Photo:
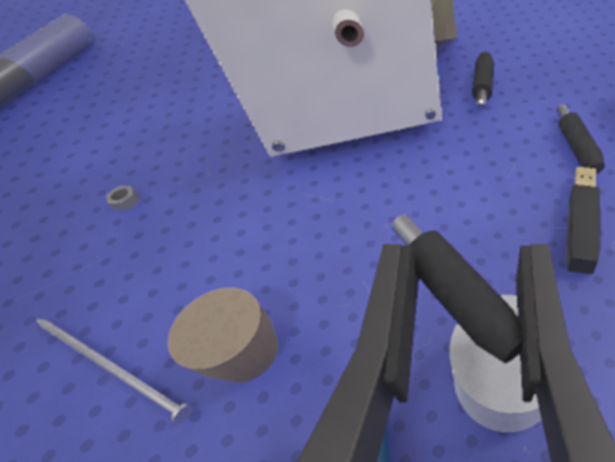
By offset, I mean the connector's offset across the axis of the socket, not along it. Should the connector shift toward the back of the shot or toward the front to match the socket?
Toward the front
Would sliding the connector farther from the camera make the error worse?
Yes
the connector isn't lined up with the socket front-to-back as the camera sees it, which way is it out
back, away from the camera
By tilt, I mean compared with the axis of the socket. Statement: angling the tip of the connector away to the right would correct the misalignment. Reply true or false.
true
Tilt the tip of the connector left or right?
Right
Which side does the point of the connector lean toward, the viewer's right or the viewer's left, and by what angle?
The viewer's left, 21°
